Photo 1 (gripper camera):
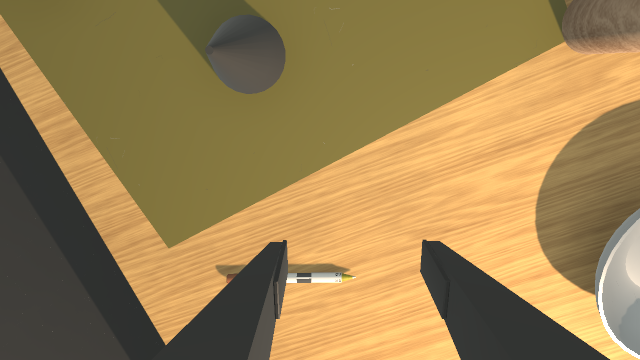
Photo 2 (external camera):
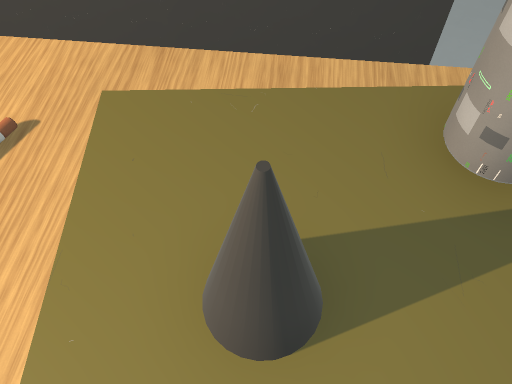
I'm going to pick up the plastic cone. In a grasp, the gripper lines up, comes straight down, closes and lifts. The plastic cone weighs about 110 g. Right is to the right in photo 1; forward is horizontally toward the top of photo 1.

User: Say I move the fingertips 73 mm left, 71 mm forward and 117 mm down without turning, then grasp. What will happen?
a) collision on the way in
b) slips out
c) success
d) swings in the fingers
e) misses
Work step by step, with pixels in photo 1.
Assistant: Open fingertips: [181, 56] and [260, 55]
Their height above the table: 87 mm
Way in: clear.
The fingers overlap it by 22 mm from their tips.
Width at the pads: 15 mm
Once gripped, the pads press on it about 15° from head-on.
Weight: about 110 g
Center of mass: [240, 54], 2 mm horizontally from the middle of where it's gripped
The pads can hold that.
Answer: c

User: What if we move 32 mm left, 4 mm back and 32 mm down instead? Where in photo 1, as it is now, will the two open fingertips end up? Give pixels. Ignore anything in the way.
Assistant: [223, 229] and [331, 229]

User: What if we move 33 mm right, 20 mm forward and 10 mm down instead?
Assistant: [378, 194] and [508, 193]

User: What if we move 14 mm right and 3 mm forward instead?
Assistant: [327, 249] and [461, 248]
